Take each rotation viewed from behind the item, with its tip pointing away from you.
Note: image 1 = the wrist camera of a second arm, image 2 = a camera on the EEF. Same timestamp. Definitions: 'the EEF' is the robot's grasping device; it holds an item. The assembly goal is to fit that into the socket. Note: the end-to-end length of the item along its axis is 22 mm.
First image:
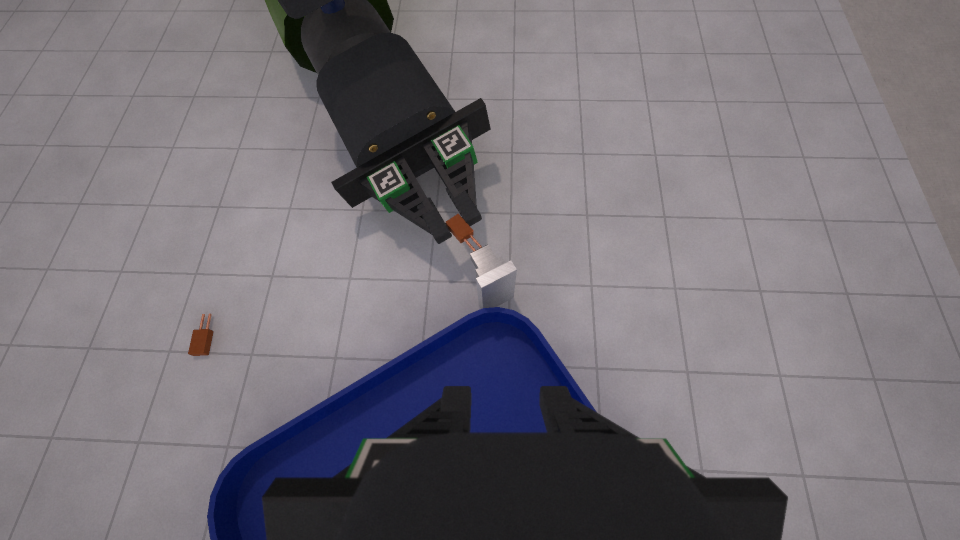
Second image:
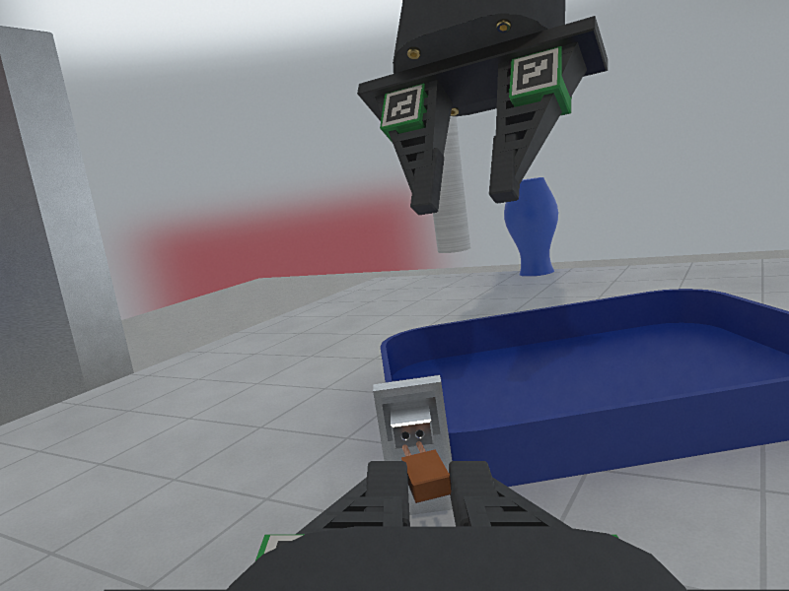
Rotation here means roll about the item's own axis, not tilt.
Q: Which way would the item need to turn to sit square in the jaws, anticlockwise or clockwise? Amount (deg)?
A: Clockwise, 9.8°
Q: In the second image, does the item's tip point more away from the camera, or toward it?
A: Away
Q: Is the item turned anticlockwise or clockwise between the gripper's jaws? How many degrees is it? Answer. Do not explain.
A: Anticlockwise, 9.8°
